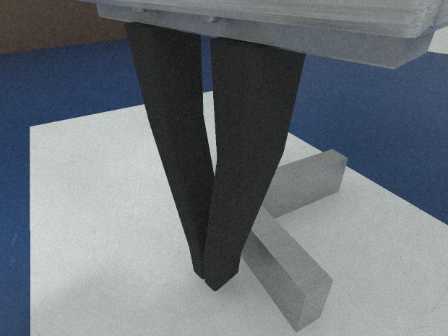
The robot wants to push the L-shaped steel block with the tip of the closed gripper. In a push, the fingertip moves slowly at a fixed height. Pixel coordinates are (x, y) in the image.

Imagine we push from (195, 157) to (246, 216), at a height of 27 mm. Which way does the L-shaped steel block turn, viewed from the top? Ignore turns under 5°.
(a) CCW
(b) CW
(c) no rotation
a
